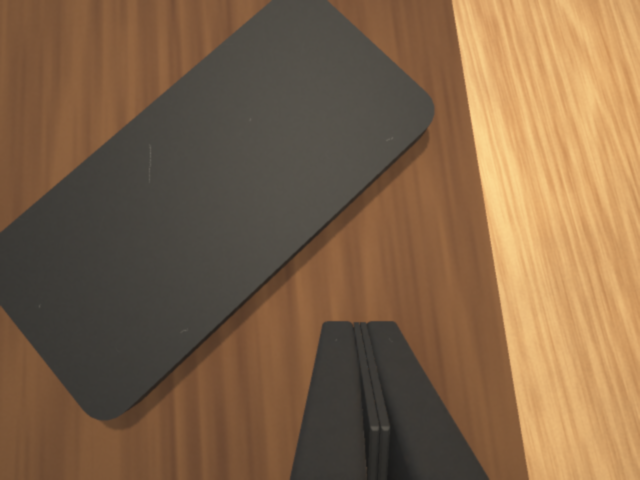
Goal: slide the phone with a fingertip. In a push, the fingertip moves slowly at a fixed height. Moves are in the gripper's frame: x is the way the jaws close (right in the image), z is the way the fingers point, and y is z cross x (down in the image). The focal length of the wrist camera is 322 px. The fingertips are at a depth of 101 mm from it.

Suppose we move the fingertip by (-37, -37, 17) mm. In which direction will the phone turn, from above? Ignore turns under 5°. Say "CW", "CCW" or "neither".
neither

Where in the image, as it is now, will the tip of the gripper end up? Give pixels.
(244, 224)
